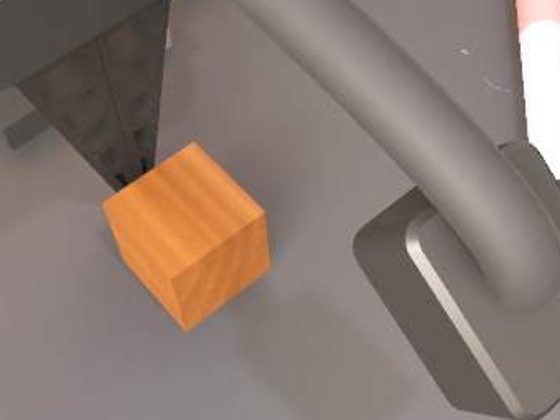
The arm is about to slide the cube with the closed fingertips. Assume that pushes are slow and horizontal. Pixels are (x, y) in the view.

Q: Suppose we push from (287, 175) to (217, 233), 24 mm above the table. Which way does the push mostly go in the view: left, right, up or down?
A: left

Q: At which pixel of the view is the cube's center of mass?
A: (190, 237)

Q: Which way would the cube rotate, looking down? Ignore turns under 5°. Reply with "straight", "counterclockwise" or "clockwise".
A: clockwise
